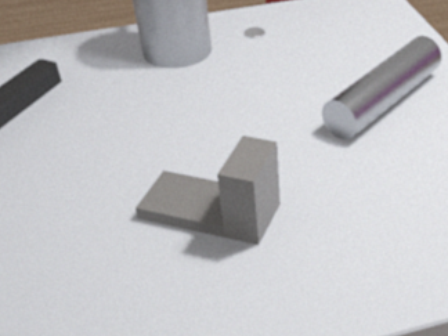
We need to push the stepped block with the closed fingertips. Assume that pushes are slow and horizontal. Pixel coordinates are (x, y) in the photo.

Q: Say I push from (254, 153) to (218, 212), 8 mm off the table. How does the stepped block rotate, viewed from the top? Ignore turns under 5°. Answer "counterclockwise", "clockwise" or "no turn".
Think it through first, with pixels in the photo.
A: In the photo, it goes mostly down.
The center of mass is at (231, 194). Projected to the push's height, it's at (232, 209).
The push's line passes left of the center of mass.
Pushing down, left of the center of mass, turns it counterclockwise.
Answer: counterclockwise
